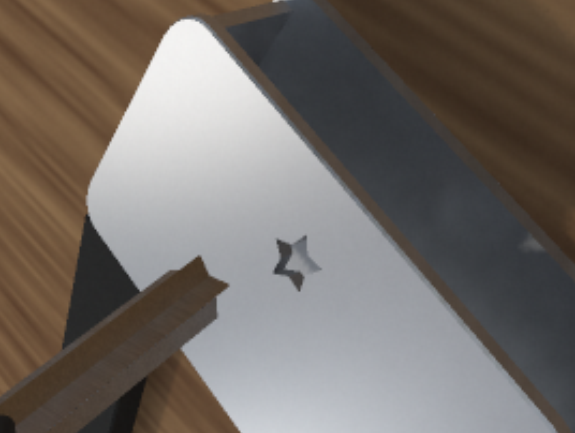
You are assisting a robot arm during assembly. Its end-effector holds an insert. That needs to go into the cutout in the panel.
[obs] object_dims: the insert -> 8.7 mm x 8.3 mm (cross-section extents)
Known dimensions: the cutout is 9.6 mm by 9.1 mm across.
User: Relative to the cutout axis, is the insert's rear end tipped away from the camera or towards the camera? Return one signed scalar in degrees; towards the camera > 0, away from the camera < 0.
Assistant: 8
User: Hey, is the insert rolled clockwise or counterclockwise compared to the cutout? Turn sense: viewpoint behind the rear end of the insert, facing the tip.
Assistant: Counterclockwise
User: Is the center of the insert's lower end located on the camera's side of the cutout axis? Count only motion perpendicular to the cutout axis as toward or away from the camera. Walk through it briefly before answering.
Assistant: Tip at [201, 285], cutout at [294, 262]
Gap along the axis ≈ 34.1 mm
Pushed straight in, it lands at [384, 217]
Its miss has a component of 99.3 px towards the camera
Scale that way ≈ 5.77 px/mm
Offset = 99.3 / 5.77 = 17.2 mm
=> Yes
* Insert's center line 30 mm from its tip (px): [49, 403]
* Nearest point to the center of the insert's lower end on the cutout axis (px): [127, 325]
